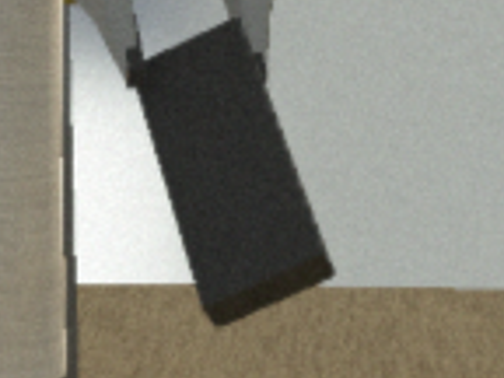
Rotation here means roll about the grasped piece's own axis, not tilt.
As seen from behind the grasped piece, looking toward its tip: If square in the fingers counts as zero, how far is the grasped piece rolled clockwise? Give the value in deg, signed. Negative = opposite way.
31
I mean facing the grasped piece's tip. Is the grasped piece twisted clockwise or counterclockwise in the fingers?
counterclockwise
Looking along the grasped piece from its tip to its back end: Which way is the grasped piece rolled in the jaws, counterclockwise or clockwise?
counterclockwise
